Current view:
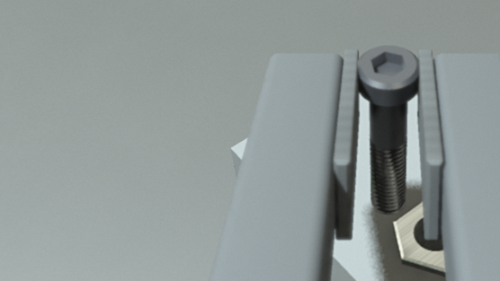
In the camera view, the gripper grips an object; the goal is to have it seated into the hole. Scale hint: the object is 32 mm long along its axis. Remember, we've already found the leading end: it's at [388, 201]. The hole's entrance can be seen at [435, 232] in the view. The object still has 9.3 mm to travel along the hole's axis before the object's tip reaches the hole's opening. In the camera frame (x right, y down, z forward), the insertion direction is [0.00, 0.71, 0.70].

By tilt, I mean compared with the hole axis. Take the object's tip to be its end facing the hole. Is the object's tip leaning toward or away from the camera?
It's leaning toward the camera.

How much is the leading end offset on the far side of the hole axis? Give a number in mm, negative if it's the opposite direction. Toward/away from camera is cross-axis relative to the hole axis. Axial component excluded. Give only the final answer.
0

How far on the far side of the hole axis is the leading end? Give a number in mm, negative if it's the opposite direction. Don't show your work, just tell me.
0

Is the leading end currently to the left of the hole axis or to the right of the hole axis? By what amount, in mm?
8 mm left
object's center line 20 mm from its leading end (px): [388, 119]
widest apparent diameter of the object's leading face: 35 px
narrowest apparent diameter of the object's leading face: 27 px
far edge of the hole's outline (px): [435, 214]
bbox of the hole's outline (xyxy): [413, 214, 456, 251]
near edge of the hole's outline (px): [434, 251]
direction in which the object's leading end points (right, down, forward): [0.00, 0.74, 0.67]
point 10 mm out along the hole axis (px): [437, 198]
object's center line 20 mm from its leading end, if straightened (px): [388, 123]
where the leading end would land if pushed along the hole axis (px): [388, 233]
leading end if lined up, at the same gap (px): [437, 201]
